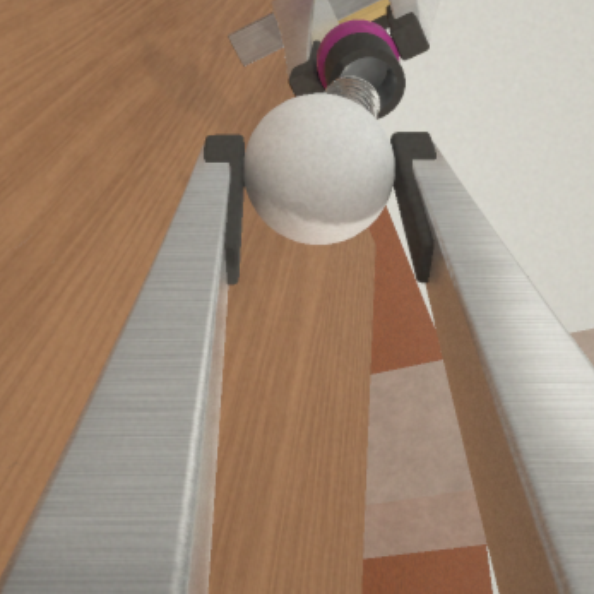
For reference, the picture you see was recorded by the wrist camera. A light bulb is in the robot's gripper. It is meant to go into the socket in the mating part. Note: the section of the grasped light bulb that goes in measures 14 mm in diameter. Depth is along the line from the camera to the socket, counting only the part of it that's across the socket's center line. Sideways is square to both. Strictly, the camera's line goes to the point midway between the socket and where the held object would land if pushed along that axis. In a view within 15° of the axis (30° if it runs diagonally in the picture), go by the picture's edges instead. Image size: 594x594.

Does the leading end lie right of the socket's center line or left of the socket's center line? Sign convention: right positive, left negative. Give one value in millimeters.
-4.7
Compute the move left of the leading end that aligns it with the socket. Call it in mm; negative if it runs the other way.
-4.7
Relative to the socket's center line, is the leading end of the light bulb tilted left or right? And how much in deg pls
right, 19°
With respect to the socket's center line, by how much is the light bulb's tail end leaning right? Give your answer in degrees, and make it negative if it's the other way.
-19
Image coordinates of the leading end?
(352, 101)
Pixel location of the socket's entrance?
(367, 85)
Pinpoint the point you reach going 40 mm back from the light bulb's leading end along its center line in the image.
(307, 191)
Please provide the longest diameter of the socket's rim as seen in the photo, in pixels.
60 px
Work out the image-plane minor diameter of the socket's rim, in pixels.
55 px
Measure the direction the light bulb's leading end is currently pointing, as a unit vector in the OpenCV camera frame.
[0.32, -0.51, 0.80]
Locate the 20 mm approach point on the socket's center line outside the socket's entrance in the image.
(379, 115)
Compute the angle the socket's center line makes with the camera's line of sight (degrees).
21°
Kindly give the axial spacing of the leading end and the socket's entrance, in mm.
8.6 mm
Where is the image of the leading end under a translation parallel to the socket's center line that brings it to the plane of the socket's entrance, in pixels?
(348, 89)
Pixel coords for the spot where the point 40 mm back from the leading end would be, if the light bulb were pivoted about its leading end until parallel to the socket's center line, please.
(376, 177)
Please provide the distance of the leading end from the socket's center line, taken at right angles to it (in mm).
4.7 mm
